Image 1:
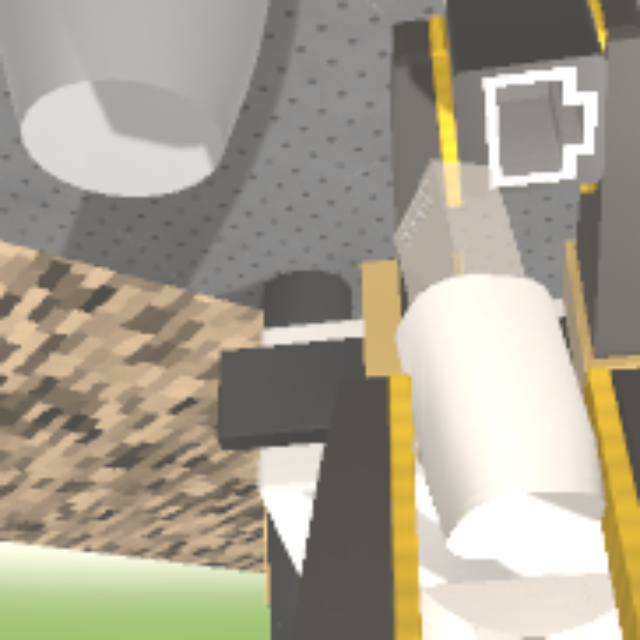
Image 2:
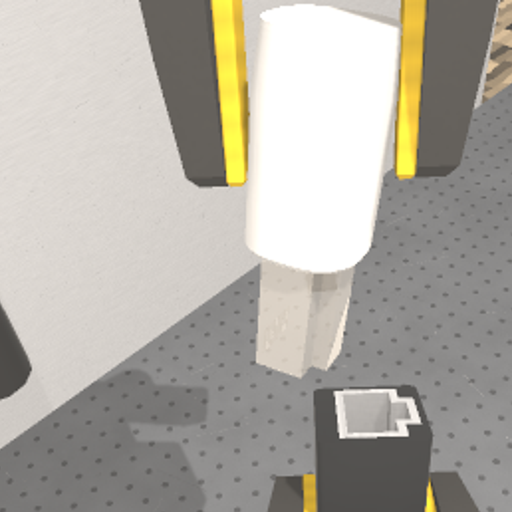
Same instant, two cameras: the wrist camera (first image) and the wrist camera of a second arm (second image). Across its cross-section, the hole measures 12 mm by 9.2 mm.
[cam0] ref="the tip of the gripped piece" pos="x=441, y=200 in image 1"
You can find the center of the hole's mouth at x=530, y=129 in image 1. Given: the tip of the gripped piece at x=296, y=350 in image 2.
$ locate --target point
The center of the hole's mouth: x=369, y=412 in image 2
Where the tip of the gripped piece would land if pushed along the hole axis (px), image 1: x=436, y=143
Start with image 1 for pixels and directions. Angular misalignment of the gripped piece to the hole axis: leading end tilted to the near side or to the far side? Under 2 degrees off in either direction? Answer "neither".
Near side
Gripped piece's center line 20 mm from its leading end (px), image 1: x=482, y=358
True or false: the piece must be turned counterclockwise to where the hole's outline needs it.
True
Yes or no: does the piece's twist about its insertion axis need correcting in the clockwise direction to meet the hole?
No
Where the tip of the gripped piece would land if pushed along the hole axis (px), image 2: x=298, y=415
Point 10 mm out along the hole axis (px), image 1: x=541, y=186
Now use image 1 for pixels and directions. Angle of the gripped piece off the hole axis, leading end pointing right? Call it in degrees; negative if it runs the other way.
-7
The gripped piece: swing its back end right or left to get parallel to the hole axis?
Left
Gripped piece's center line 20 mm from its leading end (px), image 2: x=312, y=203
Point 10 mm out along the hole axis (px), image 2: x=371, y=347
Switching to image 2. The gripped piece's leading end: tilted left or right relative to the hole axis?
Left
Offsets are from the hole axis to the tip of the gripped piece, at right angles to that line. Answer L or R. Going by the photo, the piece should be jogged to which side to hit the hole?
R
